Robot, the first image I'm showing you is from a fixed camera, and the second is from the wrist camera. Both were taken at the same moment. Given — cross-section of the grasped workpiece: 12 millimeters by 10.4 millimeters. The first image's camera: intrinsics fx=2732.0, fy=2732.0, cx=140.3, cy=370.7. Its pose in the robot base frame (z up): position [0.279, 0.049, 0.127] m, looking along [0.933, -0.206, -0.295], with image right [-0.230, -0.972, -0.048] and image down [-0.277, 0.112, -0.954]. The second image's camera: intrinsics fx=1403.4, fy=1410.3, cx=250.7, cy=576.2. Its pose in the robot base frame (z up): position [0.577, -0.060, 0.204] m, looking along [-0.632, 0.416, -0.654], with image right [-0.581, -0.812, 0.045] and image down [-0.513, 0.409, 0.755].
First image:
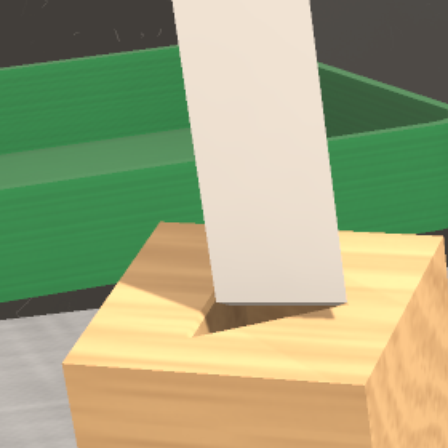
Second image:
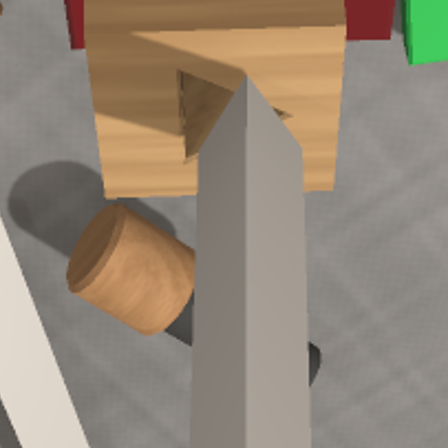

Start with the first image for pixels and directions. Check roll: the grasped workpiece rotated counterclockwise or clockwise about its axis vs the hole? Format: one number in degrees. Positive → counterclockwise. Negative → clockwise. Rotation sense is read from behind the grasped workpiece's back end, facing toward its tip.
-28
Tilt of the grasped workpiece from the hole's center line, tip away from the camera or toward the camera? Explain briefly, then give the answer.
If it were straight, the grasped workpiece would be seen about 60° from end-on
It's seen about 67° from end-on
Its back end leans 67 - 60 = 7° away from the camera, so its tip points toward the camera
Answer: toward
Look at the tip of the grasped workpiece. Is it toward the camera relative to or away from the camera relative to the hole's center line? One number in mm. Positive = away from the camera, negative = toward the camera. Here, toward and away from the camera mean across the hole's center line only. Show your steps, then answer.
The first image: tip at [293, 292], hole at [256, 298]
The second image: tip at [249, 122], hole at [217, 118]
Let g be the gap along the axis, d the offset away from the first image's camera, and s the offset to the right in the first image
s ≈ 3.3 mm
In the first image it looks 0.1 mm out along the axis: 0.87 g + 0.5 d = 0.1
In the second image it looks 0.6 mm out along the axis: 0.72 g - 0.65 d - 0.25 s = 0.6
Solving: g = 0.8 mm, d = -1.3 mm
Answer: -1.3
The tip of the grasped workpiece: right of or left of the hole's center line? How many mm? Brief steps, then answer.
Tip at [293, 292], hole at [256, 298]
Gap along the axis ≈ 0.8 mm
Pushed straight in, it lands at [294, 300]
Its miss has a component of 37.2 px right
Scale that way ≈ 11.25 px/mm
Offset = 37.2 / 11.25 = 3.3 mm
Answer: 3.3 mm right
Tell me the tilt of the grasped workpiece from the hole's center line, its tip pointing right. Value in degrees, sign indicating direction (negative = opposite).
0
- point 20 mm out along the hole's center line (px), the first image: [227, 97]
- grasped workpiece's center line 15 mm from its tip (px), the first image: [271, 133]
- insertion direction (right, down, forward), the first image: [0.14, 0.84, 0.52]
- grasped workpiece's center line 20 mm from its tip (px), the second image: [249, 250]
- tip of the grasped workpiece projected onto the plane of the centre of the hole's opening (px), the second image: [248, 116]
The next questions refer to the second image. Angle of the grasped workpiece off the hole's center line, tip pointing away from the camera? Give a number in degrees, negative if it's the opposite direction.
7
